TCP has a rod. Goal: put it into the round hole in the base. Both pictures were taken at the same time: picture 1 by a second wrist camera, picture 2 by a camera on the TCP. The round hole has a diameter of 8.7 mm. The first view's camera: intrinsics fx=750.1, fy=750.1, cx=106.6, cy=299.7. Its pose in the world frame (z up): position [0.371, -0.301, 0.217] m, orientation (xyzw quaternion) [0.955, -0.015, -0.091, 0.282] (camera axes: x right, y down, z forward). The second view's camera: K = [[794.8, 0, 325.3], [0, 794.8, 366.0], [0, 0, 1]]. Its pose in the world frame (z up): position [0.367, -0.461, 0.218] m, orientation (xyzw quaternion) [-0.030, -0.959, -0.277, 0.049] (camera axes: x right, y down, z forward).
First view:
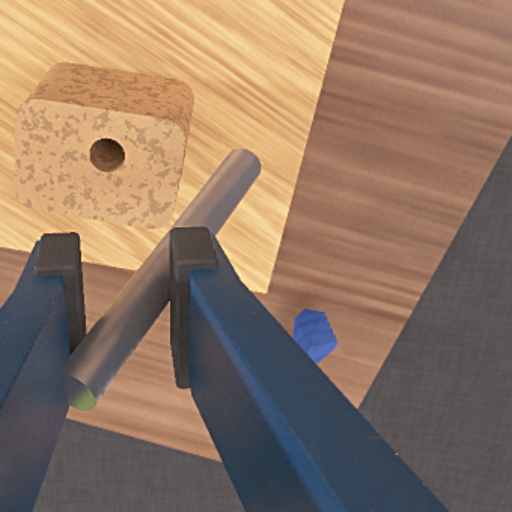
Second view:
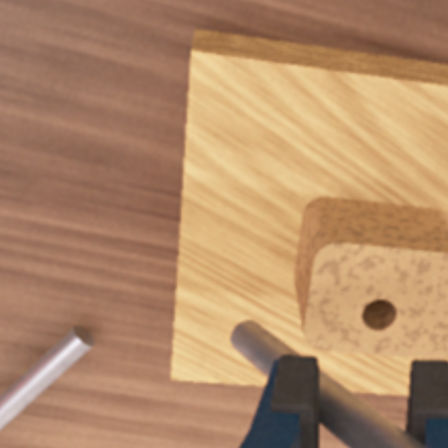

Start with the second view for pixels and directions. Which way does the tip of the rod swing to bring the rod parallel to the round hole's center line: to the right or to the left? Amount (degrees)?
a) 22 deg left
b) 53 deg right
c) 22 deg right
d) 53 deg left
c
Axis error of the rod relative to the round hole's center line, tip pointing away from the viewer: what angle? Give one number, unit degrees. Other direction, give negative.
6
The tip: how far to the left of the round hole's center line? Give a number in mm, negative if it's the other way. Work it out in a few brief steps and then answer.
Tip at (247, 336), round hole at (379, 315)
Gap along the axis ≈ 5.9 mm
Pushed straight in, it lands at (246, 324)
Its miss has a component of 131.9 px to the left
Scale that way ≈ 4.14 px/mm
Offset = 131.9 / 4.14 = 31.9 mm
=> 31.9
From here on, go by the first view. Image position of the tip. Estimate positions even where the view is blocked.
(243, 165)
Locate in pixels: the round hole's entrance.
(107, 155)
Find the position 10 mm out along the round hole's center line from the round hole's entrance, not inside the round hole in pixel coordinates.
(99, 172)
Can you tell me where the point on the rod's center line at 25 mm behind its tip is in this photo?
(197, 227)
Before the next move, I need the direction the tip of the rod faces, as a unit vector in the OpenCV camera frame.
[0.49, -0.62, 0.61]
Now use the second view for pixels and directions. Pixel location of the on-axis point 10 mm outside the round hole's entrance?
(386, 335)
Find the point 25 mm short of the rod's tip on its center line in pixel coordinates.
(291, 372)
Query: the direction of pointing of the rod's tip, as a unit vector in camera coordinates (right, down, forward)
[-0.45, -0.33, 0.83]
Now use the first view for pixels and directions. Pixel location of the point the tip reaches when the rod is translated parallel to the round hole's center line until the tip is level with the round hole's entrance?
(244, 155)
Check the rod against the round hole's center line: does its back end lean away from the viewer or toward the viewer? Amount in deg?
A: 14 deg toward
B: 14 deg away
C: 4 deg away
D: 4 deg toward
B
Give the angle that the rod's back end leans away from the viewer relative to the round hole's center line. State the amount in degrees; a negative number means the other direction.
14
